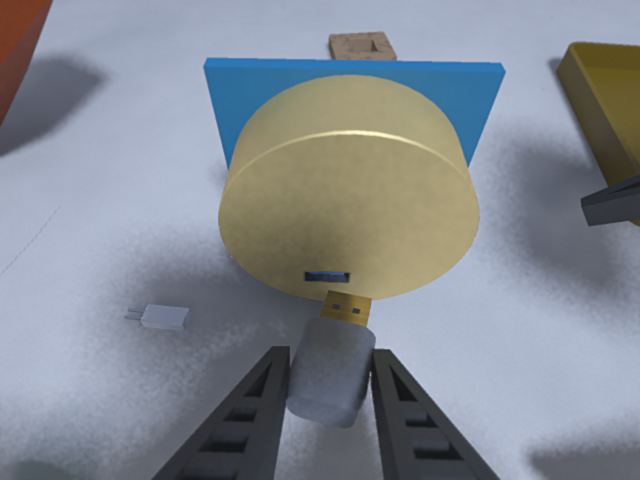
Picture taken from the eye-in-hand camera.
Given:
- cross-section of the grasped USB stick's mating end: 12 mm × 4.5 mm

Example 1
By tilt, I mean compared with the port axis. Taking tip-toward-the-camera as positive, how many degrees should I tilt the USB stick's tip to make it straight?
14 degrees
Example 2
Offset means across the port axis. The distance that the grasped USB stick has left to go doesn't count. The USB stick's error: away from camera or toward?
Away from the camera.
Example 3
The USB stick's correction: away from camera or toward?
Toward the camera.
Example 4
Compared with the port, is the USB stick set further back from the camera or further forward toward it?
Further back
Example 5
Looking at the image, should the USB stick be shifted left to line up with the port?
Yes
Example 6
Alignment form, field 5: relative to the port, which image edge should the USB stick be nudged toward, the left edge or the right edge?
Left edge
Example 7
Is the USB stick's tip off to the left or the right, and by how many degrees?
The right, 12°
